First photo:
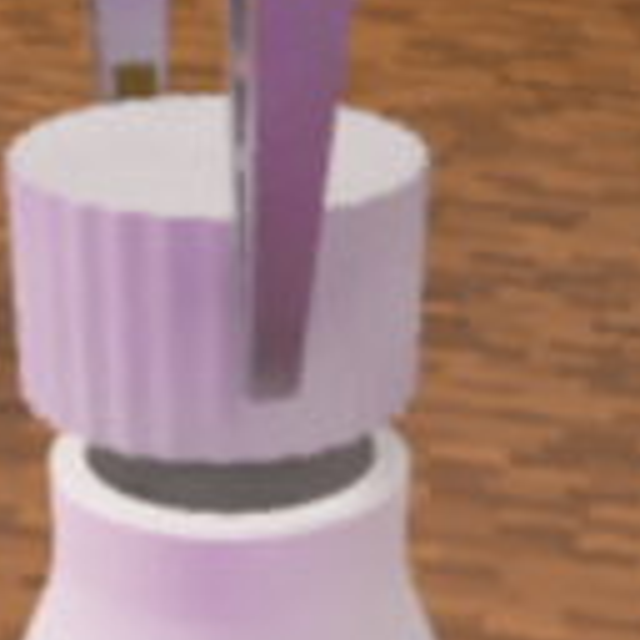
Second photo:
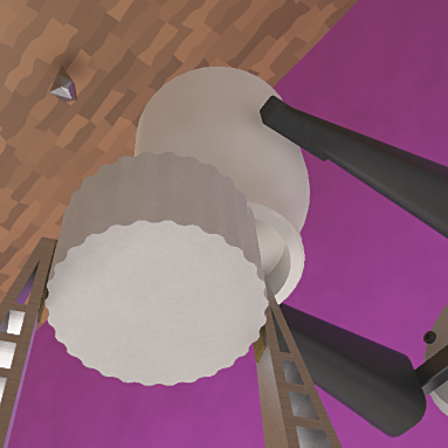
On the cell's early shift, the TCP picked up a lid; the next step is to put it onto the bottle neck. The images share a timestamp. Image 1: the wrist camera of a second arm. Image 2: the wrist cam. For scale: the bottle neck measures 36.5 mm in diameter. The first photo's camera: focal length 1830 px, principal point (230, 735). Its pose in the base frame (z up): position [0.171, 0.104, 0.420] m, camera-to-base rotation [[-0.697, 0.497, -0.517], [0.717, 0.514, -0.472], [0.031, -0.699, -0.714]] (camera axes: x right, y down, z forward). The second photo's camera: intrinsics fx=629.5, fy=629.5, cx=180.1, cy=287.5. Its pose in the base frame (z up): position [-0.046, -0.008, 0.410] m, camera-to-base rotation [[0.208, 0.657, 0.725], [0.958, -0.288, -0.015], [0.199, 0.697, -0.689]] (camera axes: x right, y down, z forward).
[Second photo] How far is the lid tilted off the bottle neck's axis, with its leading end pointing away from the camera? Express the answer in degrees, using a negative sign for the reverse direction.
0

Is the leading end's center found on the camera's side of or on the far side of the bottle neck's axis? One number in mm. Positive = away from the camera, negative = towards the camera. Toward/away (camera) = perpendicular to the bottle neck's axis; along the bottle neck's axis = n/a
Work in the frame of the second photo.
-9.4

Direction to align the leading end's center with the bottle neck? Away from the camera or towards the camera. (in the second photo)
Away

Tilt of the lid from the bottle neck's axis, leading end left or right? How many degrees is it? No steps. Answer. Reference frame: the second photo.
0 degrees
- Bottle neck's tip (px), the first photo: (229, 448)
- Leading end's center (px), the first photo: (218, 378)
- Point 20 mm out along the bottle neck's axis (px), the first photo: (229, 255)
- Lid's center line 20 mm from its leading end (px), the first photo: (217, 196)
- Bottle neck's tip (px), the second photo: (226, 267)
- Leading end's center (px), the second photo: (159, 238)
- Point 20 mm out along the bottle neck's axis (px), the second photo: (232, 327)
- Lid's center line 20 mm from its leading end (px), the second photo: (157, 296)
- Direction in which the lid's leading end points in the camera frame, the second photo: [-0.01, -0.65, 0.76]
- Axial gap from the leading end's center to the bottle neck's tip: 0.1 mm
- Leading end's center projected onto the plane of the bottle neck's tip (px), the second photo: (159, 237)
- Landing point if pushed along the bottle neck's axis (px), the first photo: (218, 379)
